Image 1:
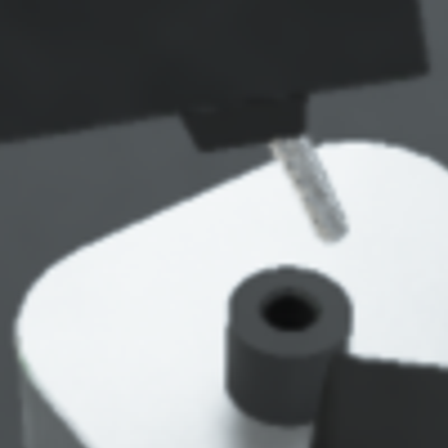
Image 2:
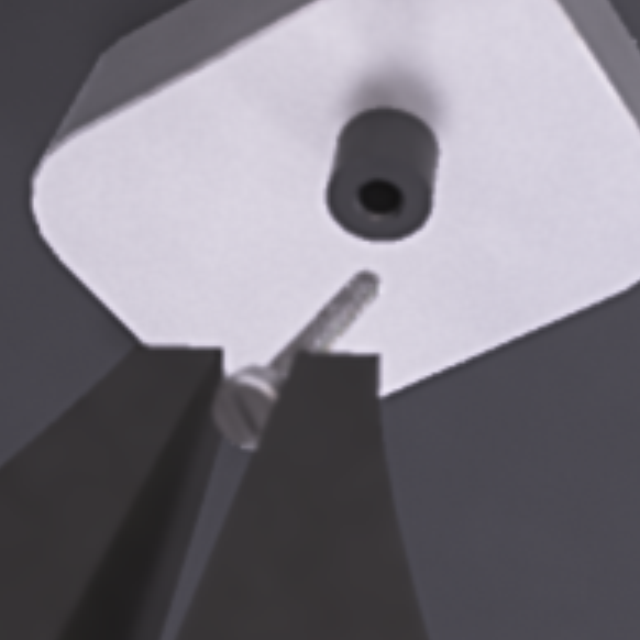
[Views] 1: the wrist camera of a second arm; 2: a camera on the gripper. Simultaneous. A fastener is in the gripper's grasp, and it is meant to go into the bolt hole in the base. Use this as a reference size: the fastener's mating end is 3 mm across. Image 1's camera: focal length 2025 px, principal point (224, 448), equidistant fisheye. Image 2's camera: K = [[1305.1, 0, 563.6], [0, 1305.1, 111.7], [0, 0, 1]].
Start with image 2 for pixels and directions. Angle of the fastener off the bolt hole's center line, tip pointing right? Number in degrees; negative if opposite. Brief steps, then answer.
Tip at (368, 283)
20 mm back along its center line: (283, 374)
If it were straight, that would be at (339, 446)
The difference has a component of 67.4 px left
At about 12.86 px/mm, that's 67.4 / 12.86 = 5.2 mm
Its rear end leans asin(5.2 / 20) = 15° that way, so its tip points right
Answer: 15

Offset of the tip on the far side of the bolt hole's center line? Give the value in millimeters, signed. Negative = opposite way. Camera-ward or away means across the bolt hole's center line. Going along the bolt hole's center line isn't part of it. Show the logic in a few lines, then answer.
Image 2: tip at (368, 283), bolt hole at (379, 200)
Image 1: tip at (332, 229), bolt hole at (290, 309)
Let g be the gap along the axis, d the offset away from image 2's camera, and s the offset to the right in image 2
s ≈ 0.4 mm
In image 2 it looks 7.7 mm out along the axis: 0.6 g + 0.8 d = 7.7
In image 1 it looks 3.0 mm across the axis (right is positive): 1.0 d + 0.06 s = 3.0
Solving: g = 8.9 mm, d = 3.0 mm
Answer: 3.0

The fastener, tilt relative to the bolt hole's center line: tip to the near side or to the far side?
far side
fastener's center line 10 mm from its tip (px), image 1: (299, 159)
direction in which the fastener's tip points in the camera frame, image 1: [0.29, 0.44, 0.85]
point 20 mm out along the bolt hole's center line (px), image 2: (353, 341)
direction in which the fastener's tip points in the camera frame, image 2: [0.19, -0.23, 0.96]
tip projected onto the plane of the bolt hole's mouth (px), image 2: (378, 224)
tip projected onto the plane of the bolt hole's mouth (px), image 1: (326, 310)
